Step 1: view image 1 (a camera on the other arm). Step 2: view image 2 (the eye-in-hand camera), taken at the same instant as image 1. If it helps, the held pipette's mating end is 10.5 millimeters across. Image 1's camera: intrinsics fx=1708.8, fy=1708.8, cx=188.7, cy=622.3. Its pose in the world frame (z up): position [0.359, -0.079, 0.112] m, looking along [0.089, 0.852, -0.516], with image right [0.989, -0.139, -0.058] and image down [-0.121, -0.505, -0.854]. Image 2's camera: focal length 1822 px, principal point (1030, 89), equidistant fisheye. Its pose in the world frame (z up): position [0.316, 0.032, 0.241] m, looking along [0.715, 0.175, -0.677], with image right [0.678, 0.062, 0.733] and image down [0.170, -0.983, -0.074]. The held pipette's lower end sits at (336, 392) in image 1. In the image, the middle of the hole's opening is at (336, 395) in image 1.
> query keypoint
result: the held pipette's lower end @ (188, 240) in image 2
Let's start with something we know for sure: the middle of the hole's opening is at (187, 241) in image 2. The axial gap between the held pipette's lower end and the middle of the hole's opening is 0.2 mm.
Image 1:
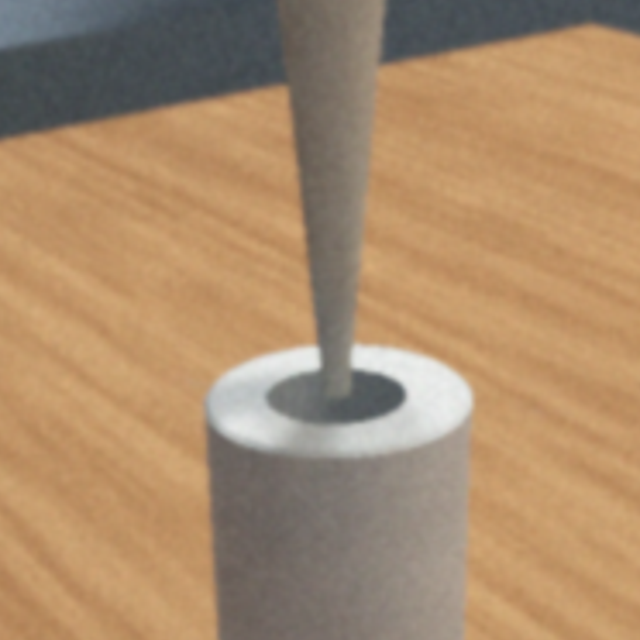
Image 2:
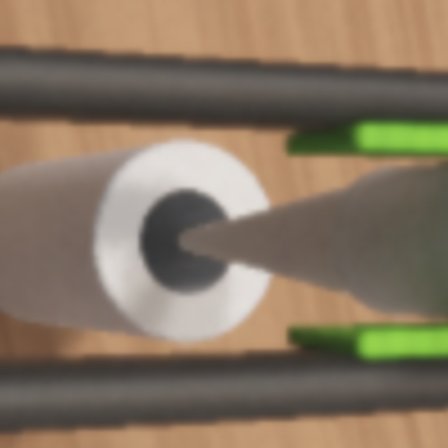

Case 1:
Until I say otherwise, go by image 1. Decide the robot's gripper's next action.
It's lined up and straight, so push it straight in.
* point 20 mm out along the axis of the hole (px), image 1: (332, 138)
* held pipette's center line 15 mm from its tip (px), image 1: (333, 204)
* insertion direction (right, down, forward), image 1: [0.06, 0.85, 0.52]
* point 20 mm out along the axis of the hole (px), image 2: (260, 240)
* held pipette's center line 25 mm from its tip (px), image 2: (282, 240)
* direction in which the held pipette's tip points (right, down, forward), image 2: [-0.73, 0.07, 0.68]
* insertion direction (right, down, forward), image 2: [-0.73, 0.07, 0.68]
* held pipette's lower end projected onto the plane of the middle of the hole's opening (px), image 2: (187, 240)
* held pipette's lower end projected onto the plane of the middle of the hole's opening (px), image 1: (336, 394)
